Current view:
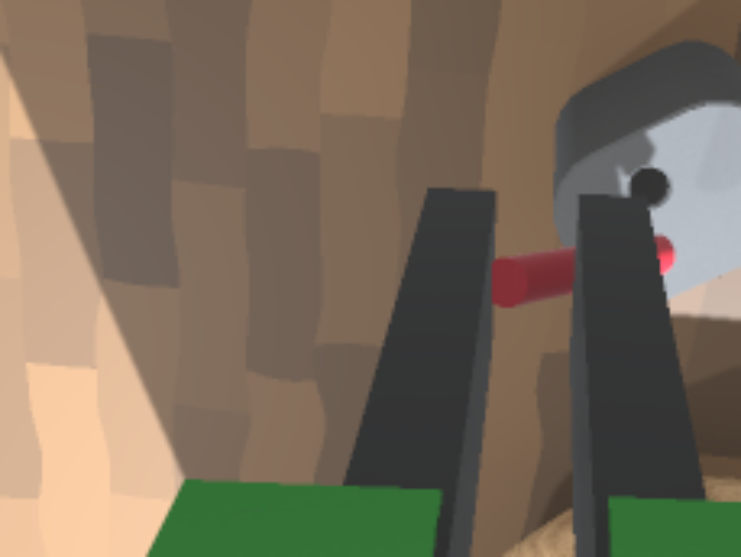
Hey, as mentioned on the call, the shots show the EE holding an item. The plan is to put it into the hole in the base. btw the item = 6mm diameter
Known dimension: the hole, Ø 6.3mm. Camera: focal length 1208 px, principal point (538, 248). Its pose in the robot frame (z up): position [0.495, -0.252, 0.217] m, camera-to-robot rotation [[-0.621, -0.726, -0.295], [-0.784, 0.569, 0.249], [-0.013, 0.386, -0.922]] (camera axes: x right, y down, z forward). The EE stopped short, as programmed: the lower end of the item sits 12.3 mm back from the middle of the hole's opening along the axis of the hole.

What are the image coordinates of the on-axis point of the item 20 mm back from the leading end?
(595, 265)
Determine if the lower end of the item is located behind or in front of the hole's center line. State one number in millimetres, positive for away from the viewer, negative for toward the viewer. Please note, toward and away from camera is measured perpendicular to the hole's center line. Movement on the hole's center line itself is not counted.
6
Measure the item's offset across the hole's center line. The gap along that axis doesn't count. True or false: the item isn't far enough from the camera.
False
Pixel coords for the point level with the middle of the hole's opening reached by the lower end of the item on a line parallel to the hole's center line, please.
(650, 223)
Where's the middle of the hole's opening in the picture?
(649, 187)
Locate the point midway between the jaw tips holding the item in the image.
(534, 268)
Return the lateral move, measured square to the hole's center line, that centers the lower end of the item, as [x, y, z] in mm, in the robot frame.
[5.0, -3.4, 0.0]
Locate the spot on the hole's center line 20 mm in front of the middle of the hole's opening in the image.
(659, 235)
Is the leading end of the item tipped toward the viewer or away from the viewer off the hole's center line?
Away
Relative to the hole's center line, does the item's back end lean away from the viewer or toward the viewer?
Toward
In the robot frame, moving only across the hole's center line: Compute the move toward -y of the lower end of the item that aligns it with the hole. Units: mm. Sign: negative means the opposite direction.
3
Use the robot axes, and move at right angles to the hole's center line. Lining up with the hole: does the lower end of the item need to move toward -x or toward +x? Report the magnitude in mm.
5 mm +x
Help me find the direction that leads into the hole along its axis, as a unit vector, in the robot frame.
[0.00, 0.00, -1.00]
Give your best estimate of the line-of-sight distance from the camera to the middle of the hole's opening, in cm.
18.9 cm
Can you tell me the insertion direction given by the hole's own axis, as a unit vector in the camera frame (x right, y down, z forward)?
[0.01, -0.39, 0.92]
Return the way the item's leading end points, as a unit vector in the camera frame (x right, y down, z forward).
[0.49, -0.07, 0.87]
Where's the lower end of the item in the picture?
(656, 254)
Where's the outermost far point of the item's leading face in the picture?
(657, 274)
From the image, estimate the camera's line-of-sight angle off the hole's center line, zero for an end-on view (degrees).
20
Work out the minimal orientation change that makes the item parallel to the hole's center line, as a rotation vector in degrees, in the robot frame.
[13, -31, 0]
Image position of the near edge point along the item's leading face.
(655, 234)
